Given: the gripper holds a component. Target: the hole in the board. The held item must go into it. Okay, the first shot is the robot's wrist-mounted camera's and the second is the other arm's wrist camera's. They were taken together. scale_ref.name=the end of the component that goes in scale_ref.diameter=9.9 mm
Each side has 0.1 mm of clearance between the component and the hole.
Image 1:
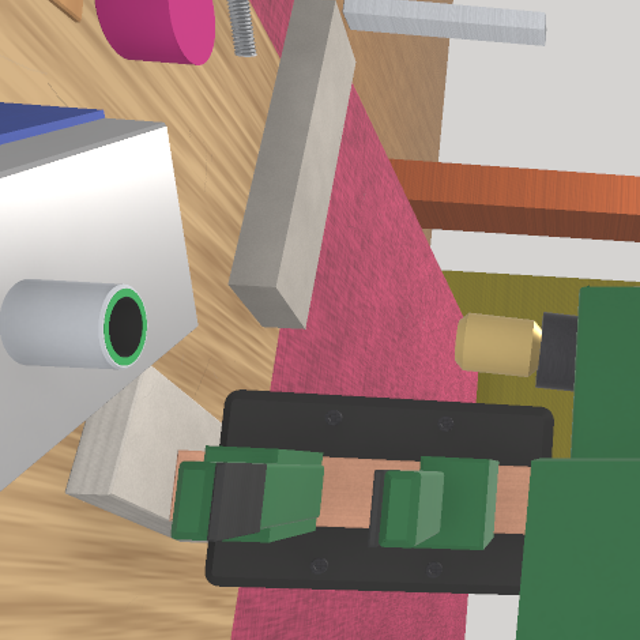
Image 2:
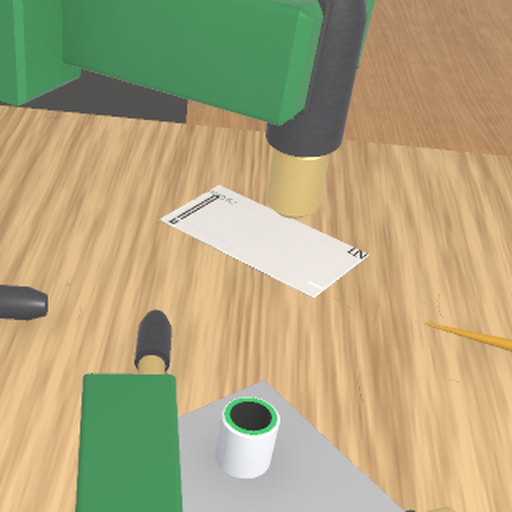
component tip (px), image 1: (457, 340)
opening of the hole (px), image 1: (126, 327)
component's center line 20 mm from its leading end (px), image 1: (574, 353)
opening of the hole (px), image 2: (250, 415)
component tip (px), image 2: (292, 207)
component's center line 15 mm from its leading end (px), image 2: (304, 130)
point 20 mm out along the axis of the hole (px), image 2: (263, 351)
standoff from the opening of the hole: 54.0 mm
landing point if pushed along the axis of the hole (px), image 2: (252, 413)
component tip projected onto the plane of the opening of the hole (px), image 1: (123, 323)
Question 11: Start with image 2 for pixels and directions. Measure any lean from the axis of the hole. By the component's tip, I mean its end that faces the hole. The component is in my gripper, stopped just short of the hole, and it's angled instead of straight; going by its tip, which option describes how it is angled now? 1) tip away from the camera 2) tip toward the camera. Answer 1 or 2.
1
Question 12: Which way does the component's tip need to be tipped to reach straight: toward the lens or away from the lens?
Toward the lens, by 5°.
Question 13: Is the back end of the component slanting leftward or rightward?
It slants leftward.
